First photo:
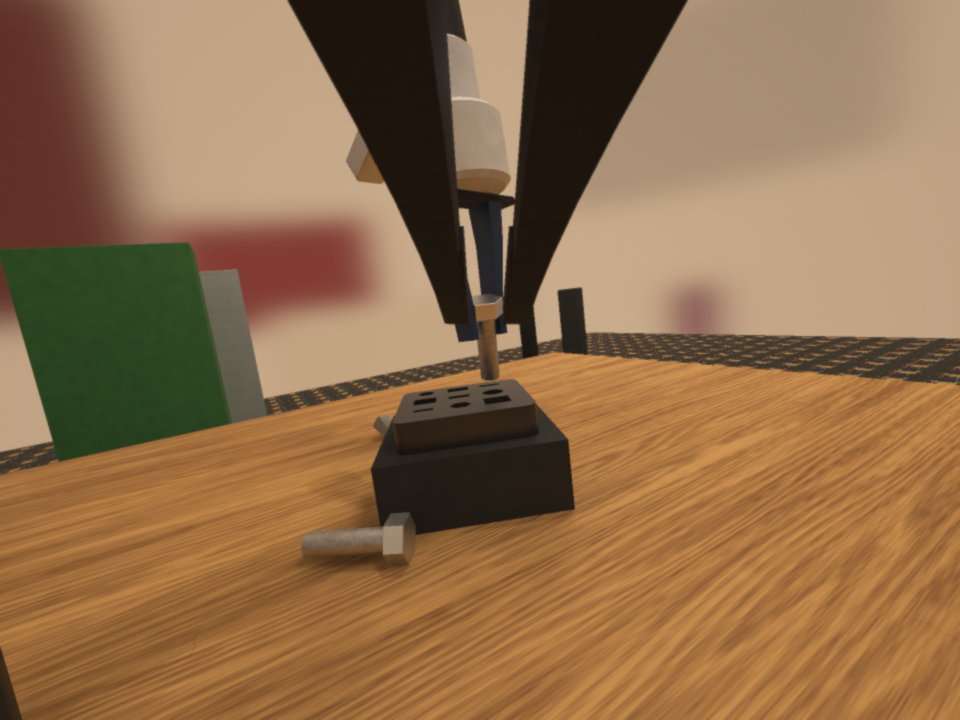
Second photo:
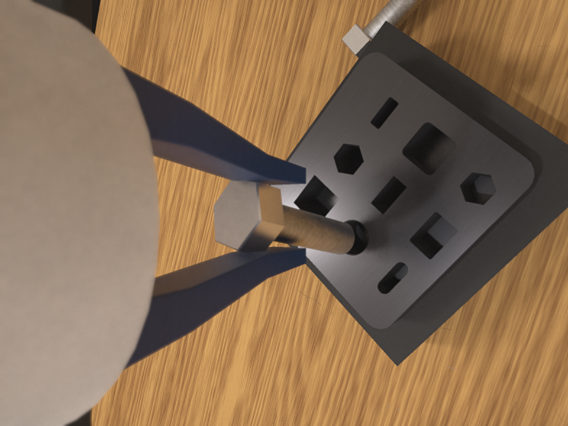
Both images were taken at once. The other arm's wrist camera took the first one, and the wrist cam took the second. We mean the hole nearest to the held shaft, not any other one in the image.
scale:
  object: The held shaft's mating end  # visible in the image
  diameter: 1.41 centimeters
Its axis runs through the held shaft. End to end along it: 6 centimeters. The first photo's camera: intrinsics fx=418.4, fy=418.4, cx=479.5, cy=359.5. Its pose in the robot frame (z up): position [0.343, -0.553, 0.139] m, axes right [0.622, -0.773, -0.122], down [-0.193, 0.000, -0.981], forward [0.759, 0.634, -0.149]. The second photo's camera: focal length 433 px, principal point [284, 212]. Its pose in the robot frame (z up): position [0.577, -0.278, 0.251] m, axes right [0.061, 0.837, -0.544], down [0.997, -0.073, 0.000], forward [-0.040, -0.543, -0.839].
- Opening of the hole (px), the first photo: [492, 391]
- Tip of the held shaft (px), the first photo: [490, 376]
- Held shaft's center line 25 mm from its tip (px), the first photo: [487, 345]
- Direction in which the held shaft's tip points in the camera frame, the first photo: [0.10, 0.90, 0.42]
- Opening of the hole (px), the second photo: [352, 237]
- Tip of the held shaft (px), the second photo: [341, 238]
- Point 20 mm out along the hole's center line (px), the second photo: [332, 239]
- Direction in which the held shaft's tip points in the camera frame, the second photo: [0.69, 0.19, 0.70]
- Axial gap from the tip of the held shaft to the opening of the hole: 0.0121 m
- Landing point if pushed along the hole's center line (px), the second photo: [352, 237]
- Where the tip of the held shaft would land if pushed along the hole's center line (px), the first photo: [492, 391]
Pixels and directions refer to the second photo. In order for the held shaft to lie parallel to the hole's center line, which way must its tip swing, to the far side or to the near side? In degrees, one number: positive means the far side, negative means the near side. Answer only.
10
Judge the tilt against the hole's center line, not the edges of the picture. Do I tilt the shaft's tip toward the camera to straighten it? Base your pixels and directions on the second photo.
No.
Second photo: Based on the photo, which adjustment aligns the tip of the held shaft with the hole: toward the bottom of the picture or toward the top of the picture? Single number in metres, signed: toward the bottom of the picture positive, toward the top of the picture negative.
0.0002
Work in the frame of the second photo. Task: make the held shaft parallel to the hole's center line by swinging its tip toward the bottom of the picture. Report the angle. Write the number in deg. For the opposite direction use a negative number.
-12
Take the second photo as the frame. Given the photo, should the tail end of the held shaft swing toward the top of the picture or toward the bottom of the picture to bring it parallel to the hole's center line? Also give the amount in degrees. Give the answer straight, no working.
12° down
